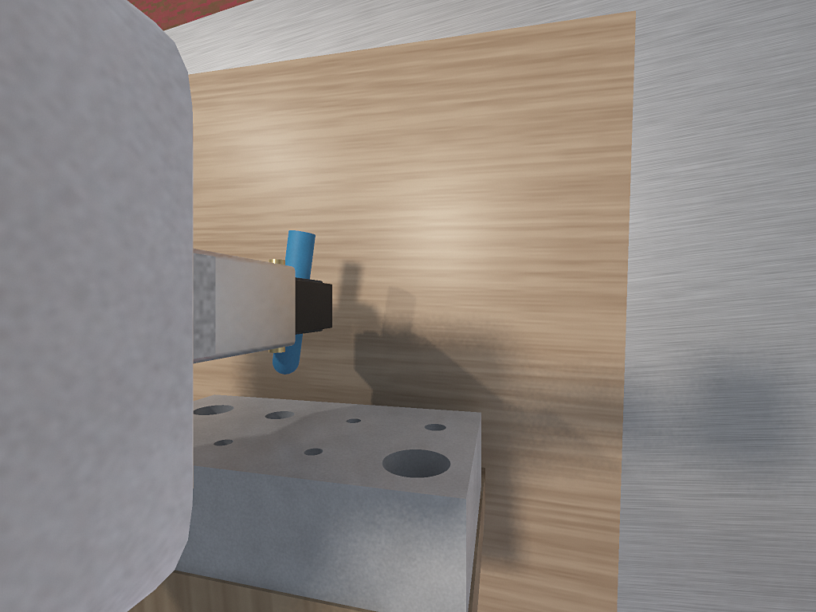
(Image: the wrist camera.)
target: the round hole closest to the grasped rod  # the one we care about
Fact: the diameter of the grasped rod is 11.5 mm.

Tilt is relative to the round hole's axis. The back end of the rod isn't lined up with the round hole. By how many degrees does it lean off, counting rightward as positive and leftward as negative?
+6.6°
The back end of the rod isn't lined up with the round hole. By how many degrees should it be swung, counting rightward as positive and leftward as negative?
-6.6°
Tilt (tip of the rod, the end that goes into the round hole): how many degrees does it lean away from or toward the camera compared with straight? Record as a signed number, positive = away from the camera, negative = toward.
5.3°
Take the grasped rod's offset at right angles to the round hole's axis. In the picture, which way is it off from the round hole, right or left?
right
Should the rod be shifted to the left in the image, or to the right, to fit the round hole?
It should be shifted to the left.
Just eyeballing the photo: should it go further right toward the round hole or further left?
It should go further left.
